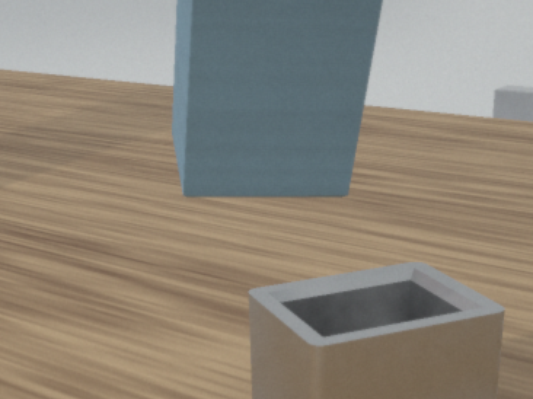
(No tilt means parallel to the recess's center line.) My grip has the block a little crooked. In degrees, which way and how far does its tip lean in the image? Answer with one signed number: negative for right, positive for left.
8°
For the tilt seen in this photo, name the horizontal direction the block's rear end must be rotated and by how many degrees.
Left, 8°
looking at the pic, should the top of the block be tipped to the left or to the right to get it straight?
left
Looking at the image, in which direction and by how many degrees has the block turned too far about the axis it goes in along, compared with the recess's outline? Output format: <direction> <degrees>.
clockwise 13
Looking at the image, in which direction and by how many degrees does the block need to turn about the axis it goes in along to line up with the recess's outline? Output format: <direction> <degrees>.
counterclockwise 13
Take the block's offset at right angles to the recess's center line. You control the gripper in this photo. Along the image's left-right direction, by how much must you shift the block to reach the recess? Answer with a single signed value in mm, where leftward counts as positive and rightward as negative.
-23.2 mm
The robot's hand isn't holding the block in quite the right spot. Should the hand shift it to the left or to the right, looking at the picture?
It should shift it to the right.
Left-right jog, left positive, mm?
-23.2 mm
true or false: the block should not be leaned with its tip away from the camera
true
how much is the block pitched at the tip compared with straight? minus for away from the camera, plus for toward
-16°
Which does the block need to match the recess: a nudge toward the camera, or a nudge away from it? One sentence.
It needs a nudge away from the camera.
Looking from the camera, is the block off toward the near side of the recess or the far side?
Near side
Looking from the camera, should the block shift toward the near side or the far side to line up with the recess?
Far side
